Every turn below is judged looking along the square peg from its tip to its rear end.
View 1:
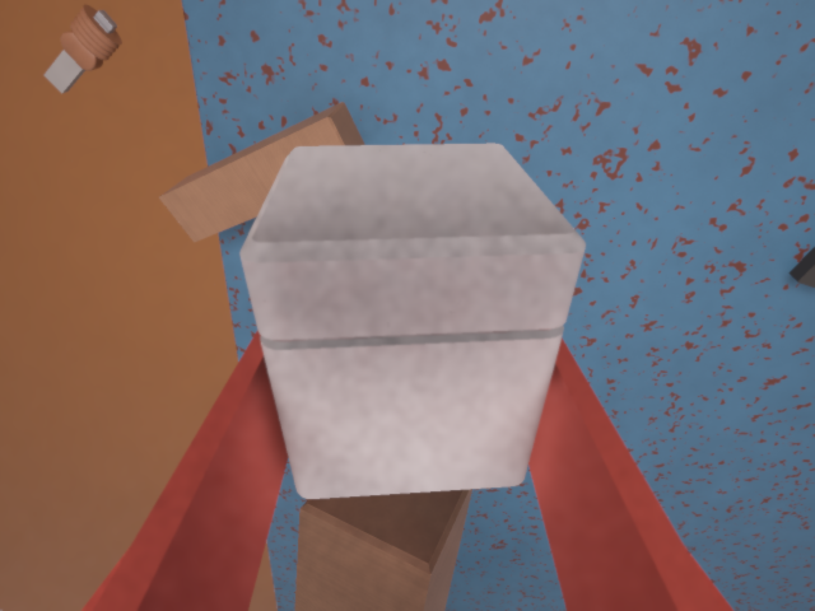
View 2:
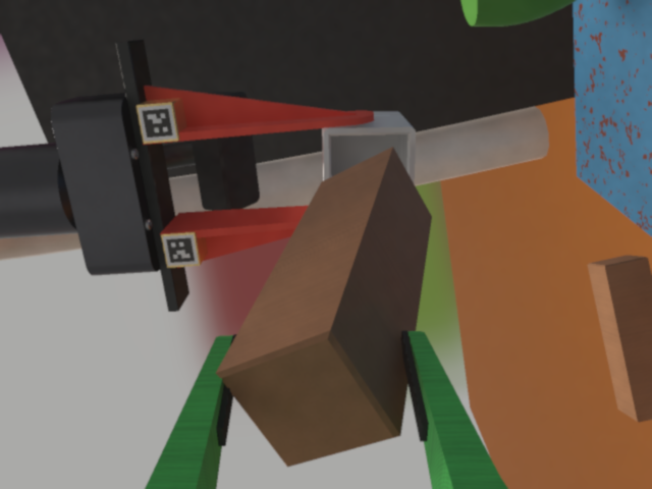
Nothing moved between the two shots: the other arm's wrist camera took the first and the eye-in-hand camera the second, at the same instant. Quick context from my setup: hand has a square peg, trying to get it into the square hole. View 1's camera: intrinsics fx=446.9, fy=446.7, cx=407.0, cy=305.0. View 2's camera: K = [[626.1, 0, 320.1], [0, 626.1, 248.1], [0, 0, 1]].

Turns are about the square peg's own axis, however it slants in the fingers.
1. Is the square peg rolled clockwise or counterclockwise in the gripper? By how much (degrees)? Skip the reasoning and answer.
Clockwise, 30.4°
